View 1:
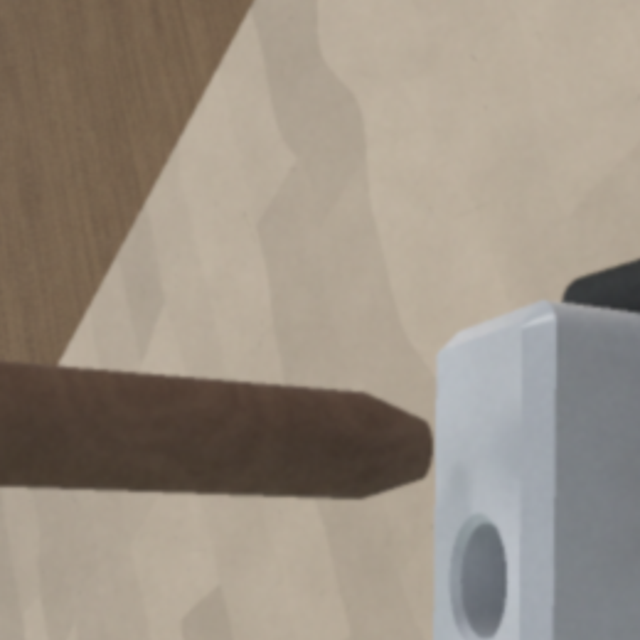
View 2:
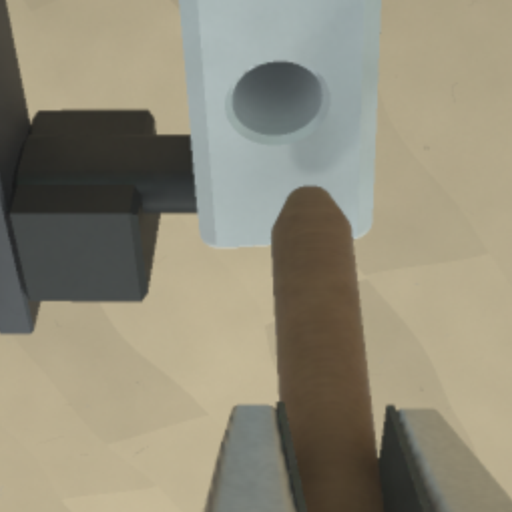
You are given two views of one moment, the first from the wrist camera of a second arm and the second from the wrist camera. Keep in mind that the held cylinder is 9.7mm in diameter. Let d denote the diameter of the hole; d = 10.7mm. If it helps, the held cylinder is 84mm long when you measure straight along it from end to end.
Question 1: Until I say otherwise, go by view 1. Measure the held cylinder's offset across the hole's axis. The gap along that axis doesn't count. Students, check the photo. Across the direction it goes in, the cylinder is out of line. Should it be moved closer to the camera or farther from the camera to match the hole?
Closer
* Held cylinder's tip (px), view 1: [420, 449]
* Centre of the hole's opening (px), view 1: [477, 580]
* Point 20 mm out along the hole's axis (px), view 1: [258, 579]
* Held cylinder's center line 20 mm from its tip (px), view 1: [198, 436]
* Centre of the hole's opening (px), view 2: [277, 103]
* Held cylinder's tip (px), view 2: [308, 203]
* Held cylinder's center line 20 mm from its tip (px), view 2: [318, 320]
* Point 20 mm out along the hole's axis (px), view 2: [288, 216]
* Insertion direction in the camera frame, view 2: [0.02, -0.74, 0.67]
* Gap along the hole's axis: 4.3 mm
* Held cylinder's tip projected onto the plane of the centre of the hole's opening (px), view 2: [306, 180]
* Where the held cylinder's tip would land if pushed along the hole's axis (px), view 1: [463, 452]

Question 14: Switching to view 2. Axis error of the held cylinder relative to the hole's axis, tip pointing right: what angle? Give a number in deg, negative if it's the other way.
1

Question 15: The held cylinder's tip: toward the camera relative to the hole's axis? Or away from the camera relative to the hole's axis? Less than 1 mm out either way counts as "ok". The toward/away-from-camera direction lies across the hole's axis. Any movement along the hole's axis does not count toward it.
Away
